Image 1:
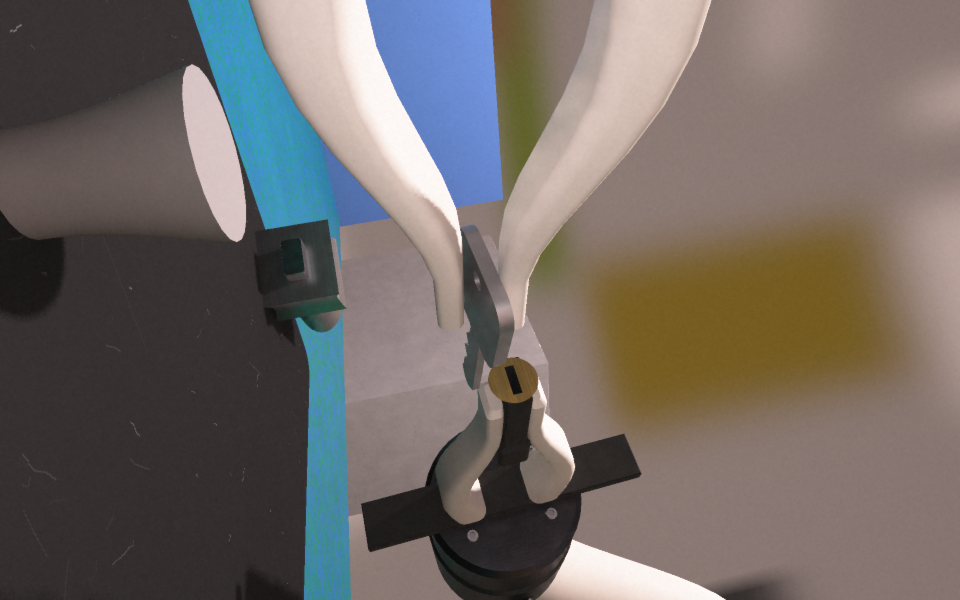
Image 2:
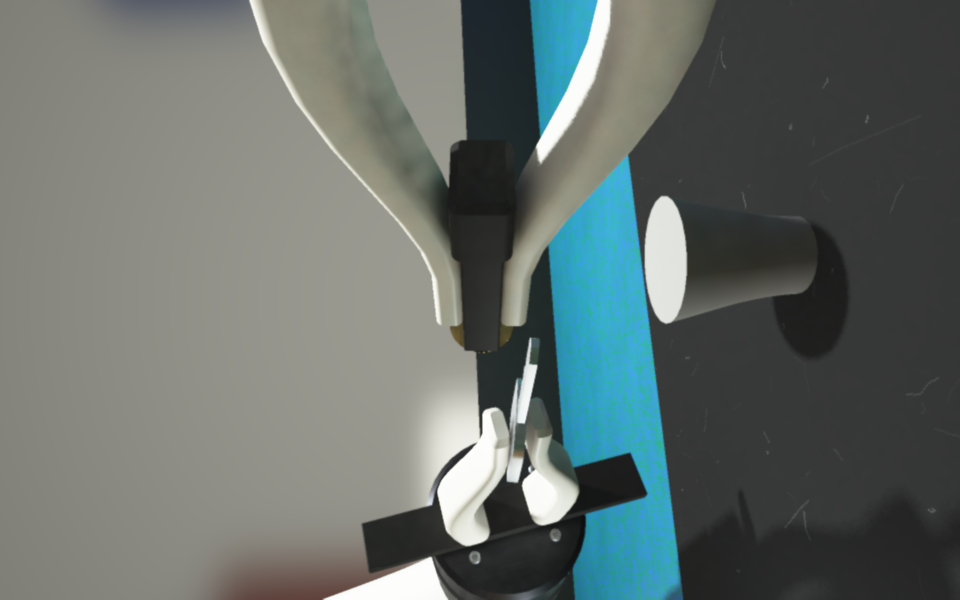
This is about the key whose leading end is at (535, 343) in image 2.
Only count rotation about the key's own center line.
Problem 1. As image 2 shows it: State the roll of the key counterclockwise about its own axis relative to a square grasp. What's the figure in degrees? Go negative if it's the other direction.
-20
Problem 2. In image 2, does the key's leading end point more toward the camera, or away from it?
toward
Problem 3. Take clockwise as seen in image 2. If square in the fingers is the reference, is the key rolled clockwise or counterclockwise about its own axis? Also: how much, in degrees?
clockwise, 20 degrees
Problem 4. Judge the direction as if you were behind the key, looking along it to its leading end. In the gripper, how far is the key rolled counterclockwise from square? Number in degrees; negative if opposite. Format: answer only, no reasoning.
+20
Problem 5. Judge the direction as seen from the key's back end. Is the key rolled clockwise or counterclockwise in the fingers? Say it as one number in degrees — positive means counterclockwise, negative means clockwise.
+20
